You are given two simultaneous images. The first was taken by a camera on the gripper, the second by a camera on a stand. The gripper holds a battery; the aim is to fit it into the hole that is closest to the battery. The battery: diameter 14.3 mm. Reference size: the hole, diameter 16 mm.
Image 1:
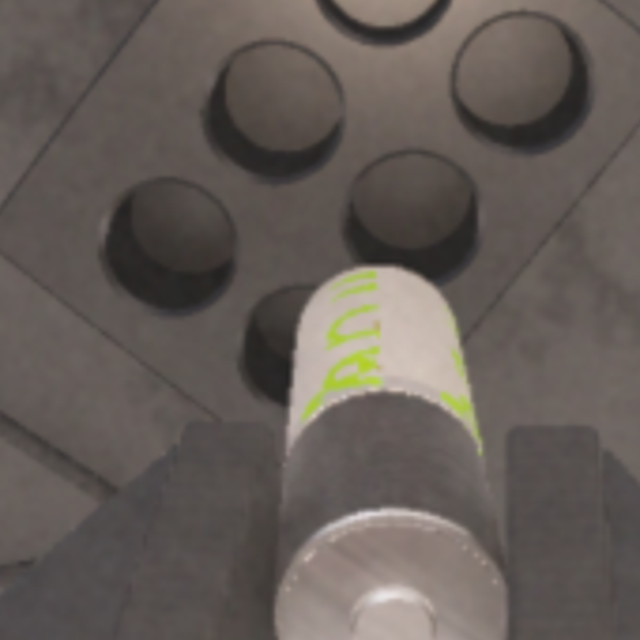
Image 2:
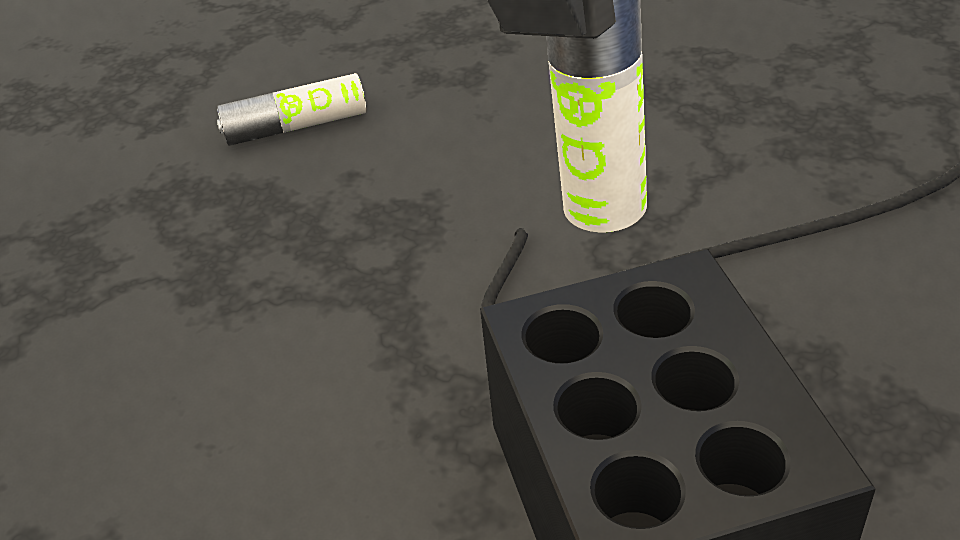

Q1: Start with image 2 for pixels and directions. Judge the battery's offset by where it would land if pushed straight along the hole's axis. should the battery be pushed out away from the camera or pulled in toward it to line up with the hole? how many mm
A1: pulled in toward the camera, 3.6 mm

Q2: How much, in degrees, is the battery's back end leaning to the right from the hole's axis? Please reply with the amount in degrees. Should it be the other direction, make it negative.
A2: -3

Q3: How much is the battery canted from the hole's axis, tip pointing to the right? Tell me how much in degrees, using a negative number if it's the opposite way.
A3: 3

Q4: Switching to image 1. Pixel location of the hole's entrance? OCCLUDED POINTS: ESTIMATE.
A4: [413, 221]

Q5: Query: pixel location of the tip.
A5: [377, 341]

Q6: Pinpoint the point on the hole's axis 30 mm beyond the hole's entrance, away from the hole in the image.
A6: [417, 283]

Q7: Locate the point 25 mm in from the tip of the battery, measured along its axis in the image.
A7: [383, 452]

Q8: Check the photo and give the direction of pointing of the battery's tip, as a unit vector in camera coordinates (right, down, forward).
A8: [-0.10, -0.15, 0.98]

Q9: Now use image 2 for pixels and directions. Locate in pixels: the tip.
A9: [605, 207]

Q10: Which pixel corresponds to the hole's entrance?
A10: [597, 404]

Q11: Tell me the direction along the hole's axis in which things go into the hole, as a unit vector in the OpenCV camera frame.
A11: [0.08, 0.73, 0.68]

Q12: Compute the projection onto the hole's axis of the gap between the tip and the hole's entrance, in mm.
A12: 48.7 mm

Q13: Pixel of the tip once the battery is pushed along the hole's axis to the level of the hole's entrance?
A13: [604, 391]

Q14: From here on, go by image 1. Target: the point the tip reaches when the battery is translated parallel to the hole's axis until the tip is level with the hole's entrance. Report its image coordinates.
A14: [381, 225]
